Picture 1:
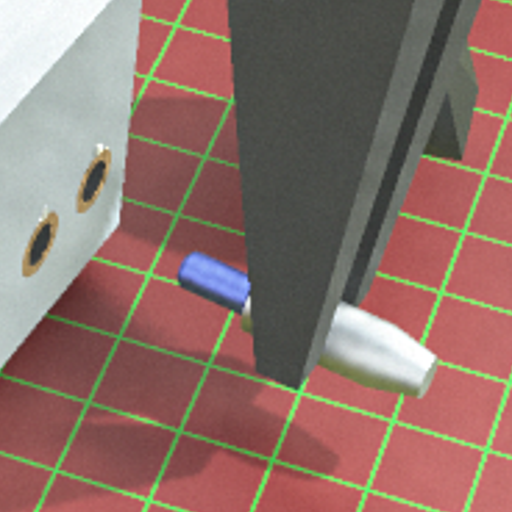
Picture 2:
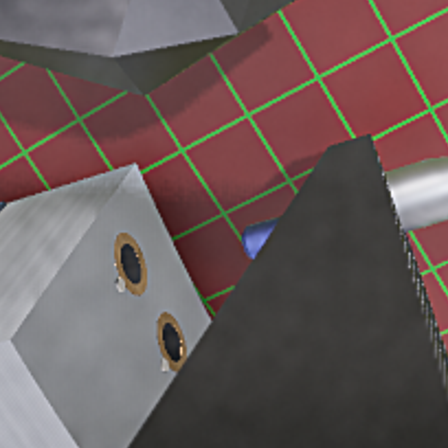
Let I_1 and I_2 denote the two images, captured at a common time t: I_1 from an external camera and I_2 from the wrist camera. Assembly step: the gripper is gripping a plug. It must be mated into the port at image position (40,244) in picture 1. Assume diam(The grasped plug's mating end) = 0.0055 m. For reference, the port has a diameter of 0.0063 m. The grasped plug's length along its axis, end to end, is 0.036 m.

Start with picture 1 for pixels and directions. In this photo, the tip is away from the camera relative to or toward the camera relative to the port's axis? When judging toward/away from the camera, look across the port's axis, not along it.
Away
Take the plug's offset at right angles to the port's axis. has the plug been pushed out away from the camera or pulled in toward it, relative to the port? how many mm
pushed out away from the camera, 10 mm
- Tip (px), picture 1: (183, 267)
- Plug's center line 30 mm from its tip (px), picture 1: (384, 358)
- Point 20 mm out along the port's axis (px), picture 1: (171, 304)
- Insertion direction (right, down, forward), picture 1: [-0.85, -0.37, 0.38]
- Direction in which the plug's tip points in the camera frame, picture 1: [-0.85, -0.37, 0.38]
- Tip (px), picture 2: (247, 244)
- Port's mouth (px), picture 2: (172, 342)
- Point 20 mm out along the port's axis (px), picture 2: (292, 313)
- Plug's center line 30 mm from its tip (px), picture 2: (444, 187)
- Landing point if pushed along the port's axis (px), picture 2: (149, 271)
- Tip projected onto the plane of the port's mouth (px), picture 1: (77, 219)
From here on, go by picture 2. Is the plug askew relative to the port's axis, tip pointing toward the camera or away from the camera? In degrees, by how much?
0 deg
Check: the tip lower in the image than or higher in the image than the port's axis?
Higher
